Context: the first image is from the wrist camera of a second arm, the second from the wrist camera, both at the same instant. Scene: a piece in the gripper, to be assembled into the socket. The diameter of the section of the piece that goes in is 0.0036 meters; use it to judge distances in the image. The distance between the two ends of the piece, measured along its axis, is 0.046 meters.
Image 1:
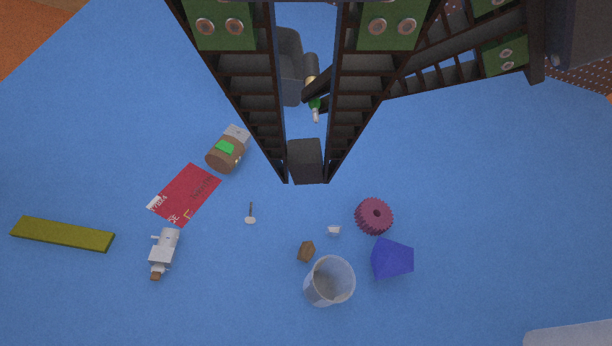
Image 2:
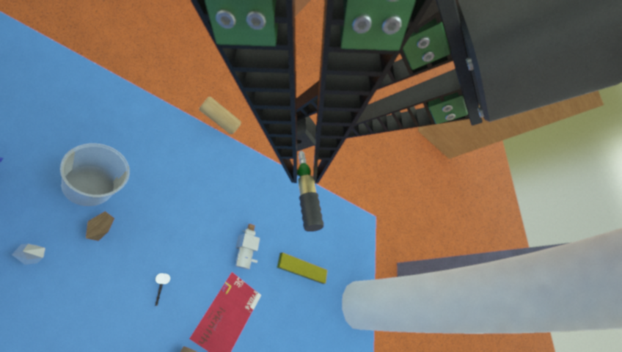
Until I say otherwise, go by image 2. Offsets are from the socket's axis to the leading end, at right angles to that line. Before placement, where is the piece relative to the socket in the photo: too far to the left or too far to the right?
It's too far to the right.
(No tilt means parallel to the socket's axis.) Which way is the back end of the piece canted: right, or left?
It's canted right.
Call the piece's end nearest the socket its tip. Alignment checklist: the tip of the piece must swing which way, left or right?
right
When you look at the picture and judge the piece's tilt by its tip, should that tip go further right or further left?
The tip should go further right.
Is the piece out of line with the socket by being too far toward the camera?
Yes
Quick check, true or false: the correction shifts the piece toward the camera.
False
